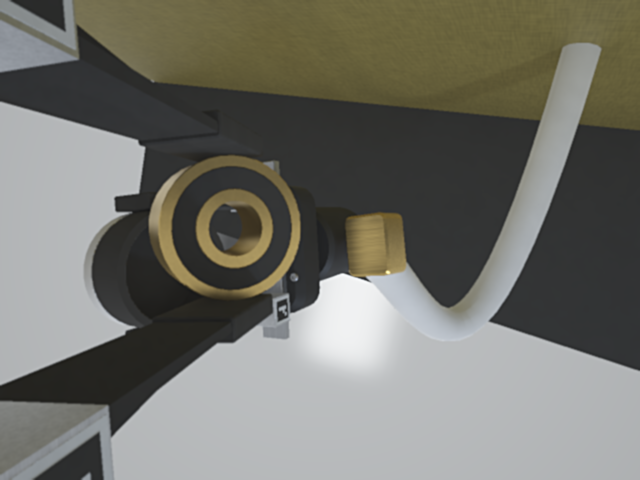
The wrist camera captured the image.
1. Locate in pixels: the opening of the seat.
[178, 269]
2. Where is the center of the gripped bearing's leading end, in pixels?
[218, 226]
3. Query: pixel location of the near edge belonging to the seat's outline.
[126, 272]
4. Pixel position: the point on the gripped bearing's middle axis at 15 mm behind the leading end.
[232, 228]
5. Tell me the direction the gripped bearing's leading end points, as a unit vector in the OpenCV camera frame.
[-0.51, -0.06, 0.86]
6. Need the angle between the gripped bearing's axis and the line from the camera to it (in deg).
17°
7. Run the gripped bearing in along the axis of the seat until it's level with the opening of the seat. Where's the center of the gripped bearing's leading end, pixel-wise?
[157, 230]
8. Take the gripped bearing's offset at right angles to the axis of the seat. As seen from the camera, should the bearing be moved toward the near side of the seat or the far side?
far
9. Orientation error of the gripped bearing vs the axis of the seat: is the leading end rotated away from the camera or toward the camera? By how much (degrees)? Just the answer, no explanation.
Away, 23°
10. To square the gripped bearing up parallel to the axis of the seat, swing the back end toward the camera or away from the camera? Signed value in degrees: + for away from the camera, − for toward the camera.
23
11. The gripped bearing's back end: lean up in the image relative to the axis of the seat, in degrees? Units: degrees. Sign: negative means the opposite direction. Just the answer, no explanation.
-5
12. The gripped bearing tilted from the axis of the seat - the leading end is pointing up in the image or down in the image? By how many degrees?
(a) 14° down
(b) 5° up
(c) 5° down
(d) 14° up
b
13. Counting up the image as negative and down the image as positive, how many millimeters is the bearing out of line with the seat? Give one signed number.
-15.9 mm
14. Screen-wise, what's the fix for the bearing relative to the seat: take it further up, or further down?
Take it further down on the screen.
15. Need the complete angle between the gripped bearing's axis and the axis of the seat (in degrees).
24°
